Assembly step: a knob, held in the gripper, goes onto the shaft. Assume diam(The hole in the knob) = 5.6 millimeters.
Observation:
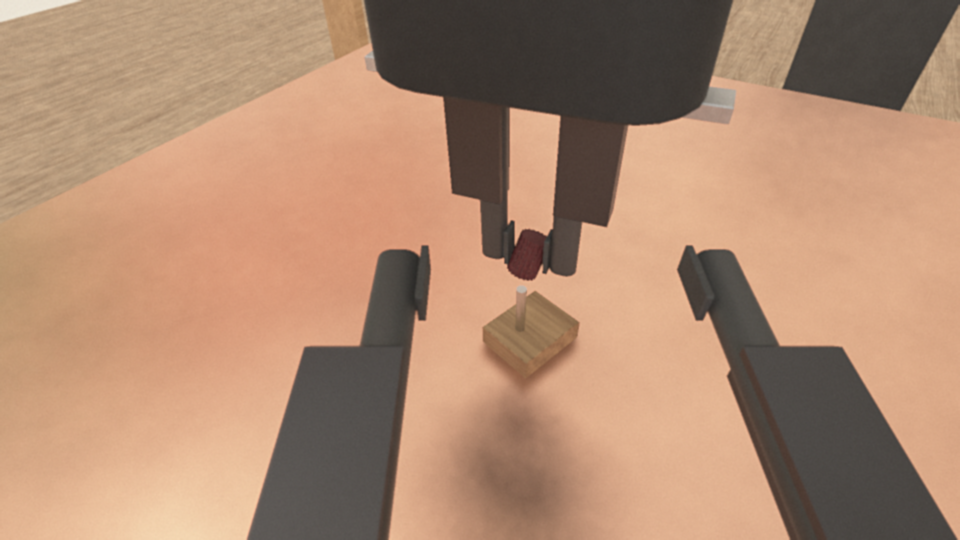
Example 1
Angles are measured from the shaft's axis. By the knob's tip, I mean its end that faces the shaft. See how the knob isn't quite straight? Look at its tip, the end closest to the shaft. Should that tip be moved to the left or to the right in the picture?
Right

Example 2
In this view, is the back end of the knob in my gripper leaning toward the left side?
No

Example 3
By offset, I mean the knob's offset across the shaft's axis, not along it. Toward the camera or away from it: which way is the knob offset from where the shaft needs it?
Toward

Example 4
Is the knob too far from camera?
No

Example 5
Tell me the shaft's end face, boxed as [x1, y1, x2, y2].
[516, 285, 526, 292]

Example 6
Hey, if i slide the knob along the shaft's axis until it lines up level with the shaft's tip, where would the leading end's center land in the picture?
[520, 290]

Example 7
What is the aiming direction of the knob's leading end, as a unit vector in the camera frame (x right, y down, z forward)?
[-0.31, 0.81, 0.50]

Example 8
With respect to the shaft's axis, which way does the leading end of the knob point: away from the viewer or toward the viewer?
toward

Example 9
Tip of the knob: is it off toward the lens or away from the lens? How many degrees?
Toward the lens, 13°

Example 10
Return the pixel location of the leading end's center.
[521, 271]

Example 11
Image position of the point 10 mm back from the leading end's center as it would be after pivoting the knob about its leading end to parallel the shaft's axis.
[522, 255]

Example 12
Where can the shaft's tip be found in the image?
[521, 289]

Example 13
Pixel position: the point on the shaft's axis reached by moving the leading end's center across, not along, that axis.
[522, 270]

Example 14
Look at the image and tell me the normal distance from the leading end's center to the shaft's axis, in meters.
0.0012
